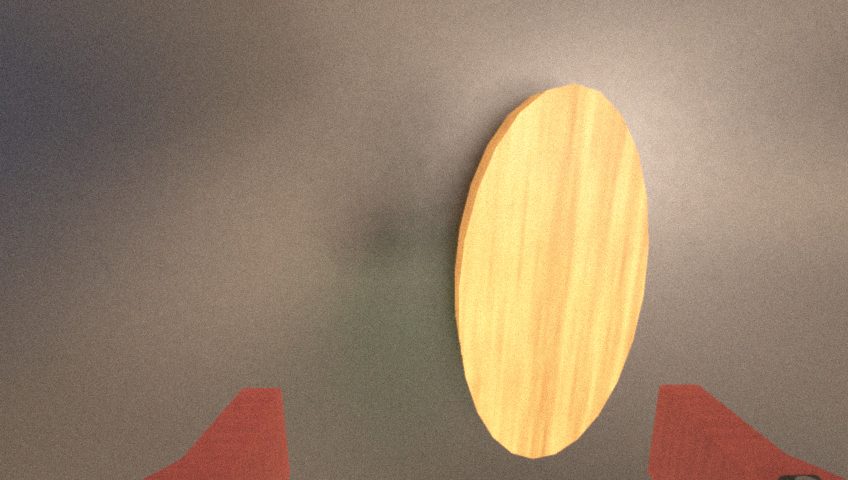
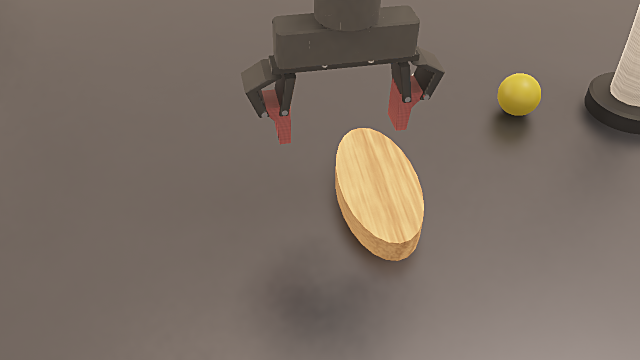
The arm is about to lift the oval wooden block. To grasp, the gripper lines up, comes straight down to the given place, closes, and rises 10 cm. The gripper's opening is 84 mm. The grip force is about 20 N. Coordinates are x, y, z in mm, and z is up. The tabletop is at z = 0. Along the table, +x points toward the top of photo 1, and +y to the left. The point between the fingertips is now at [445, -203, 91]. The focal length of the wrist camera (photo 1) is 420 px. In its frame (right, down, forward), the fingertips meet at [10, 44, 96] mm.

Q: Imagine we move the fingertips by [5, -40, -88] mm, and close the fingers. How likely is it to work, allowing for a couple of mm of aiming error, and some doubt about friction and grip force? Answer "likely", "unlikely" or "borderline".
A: likely
